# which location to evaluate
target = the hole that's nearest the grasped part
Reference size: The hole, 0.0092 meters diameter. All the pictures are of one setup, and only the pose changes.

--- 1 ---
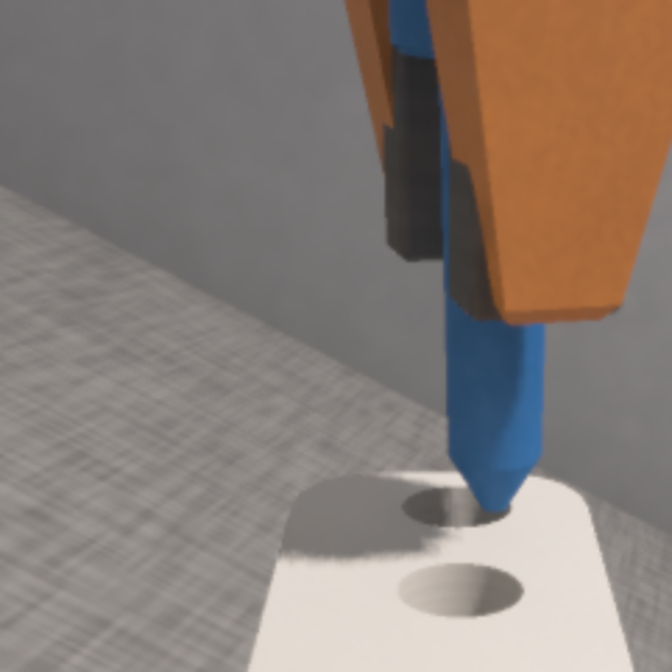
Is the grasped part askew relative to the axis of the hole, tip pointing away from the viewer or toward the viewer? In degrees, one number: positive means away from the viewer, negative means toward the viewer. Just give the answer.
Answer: +2
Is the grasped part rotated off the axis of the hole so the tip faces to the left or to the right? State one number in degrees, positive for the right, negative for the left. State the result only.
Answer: +1
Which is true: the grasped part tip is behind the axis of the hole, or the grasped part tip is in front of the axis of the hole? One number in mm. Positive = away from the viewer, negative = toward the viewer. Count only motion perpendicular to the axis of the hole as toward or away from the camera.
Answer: -1.7
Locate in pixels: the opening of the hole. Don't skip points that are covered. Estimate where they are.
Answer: (457, 506)

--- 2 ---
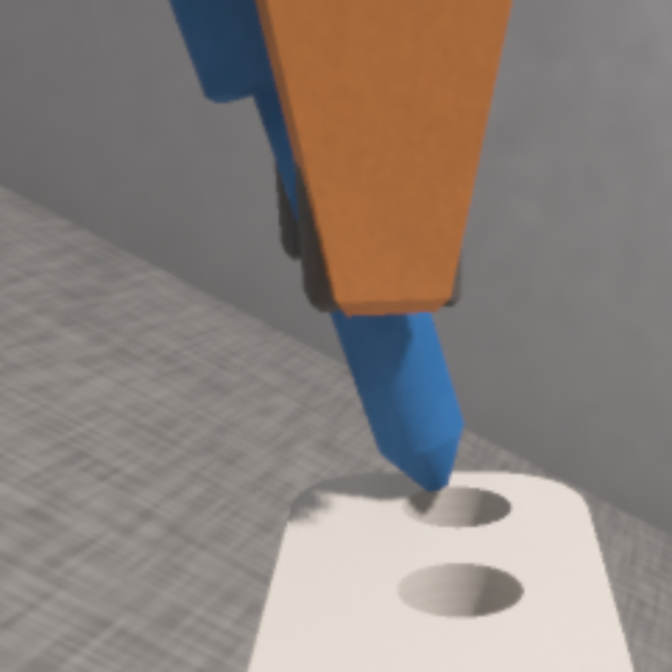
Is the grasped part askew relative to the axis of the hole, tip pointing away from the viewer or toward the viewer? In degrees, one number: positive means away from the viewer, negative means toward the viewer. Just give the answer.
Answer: +3
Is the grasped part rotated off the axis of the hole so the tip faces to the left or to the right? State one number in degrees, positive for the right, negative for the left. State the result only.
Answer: +17
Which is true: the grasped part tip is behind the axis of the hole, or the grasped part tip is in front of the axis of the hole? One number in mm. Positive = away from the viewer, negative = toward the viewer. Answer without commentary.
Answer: +3.5
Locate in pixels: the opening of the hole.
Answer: (457, 506)

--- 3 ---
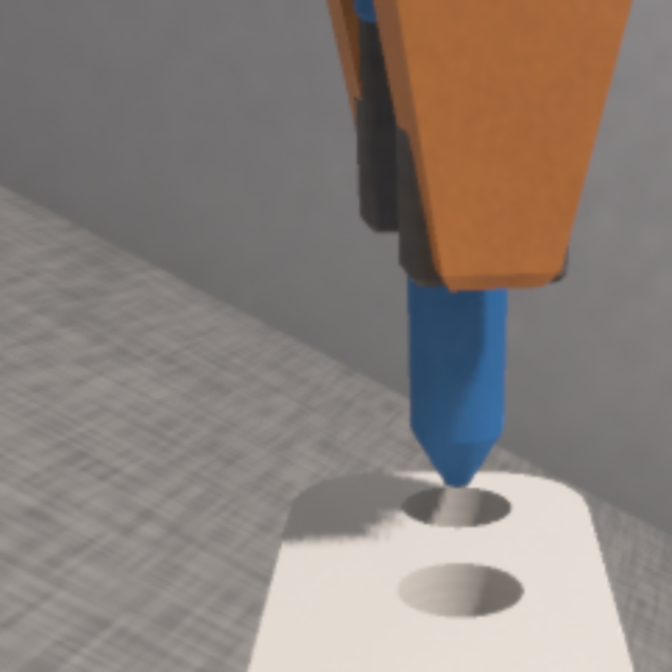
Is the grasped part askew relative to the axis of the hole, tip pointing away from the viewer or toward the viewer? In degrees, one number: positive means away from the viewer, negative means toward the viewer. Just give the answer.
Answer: 0
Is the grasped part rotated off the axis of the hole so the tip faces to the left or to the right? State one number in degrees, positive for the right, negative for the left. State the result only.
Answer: 0
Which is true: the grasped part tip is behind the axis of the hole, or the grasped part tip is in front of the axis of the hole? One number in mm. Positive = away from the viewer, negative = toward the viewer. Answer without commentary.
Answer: 0.0
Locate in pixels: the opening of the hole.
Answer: (457, 506)

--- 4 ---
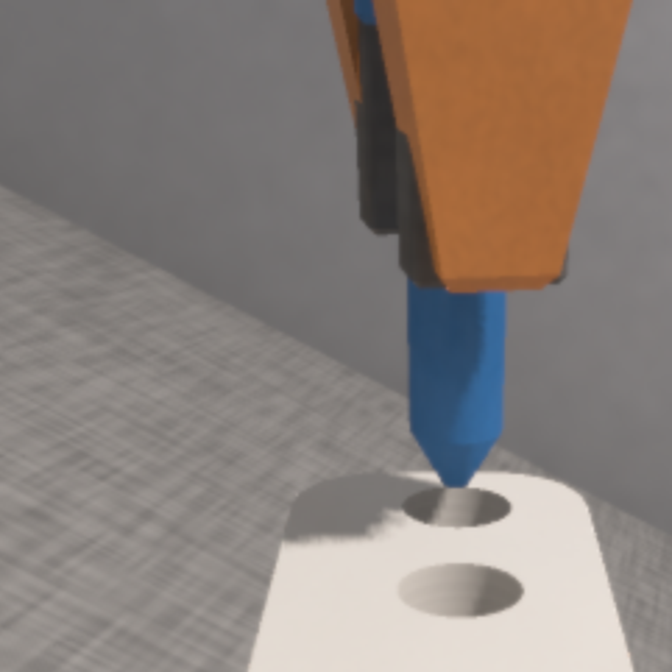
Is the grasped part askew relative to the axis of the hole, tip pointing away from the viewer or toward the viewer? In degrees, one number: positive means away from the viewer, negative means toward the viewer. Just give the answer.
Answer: 0
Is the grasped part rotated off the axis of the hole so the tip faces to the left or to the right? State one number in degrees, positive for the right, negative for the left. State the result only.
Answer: 0
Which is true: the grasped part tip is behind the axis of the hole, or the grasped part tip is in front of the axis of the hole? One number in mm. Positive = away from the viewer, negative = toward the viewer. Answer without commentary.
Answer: +0.2
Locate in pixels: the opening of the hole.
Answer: (457, 506)
